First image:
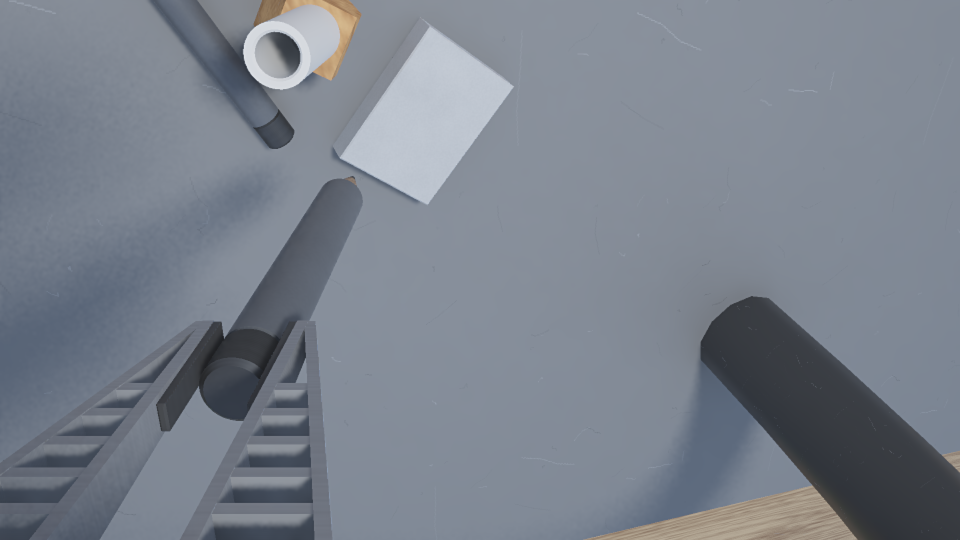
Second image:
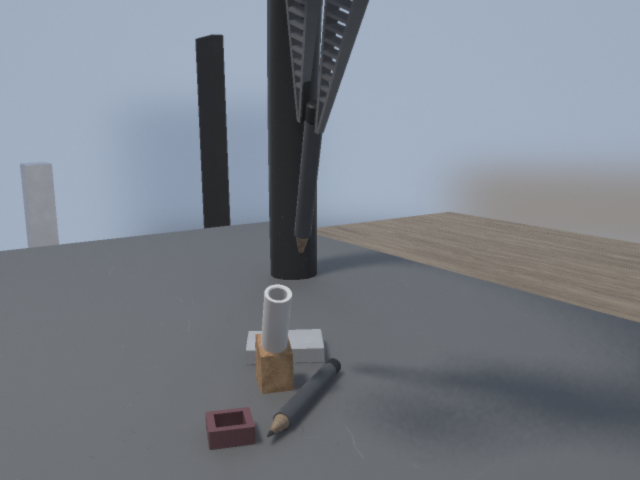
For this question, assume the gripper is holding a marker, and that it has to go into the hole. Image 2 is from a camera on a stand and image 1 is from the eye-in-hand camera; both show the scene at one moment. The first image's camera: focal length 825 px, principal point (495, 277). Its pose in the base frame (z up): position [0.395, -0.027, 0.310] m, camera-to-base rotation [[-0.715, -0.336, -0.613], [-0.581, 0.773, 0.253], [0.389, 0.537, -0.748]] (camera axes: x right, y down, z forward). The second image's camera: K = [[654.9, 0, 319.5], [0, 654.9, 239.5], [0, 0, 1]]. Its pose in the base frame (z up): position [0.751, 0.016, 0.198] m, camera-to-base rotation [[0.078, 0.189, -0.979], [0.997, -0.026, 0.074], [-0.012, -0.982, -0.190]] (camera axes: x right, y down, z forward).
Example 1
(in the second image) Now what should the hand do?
Move the marker 13.1 mm left and 37.7 mm closer to the camera. Then slide it straight in.
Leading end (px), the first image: (352, 178)
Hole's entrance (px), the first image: (277, 55)
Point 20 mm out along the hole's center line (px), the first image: (258, 67)
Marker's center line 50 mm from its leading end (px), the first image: (319, 238)
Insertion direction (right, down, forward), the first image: [0.00, -0.40, 0.92]
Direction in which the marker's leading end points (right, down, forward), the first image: [0.00, -0.40, 0.92]
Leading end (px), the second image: (300, 256)
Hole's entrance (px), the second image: (278, 293)
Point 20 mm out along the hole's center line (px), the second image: (280, 270)
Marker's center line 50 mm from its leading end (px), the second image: (306, 199)
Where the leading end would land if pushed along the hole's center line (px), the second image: (299, 261)
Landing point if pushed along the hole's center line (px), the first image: (354, 173)
